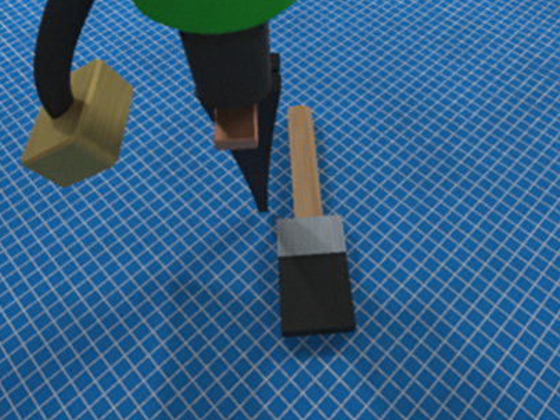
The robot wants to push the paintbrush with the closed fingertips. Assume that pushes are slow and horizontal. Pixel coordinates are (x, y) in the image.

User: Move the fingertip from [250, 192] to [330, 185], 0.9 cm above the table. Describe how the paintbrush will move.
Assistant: It slides, and turns clockwise by about 20° (seen from above).
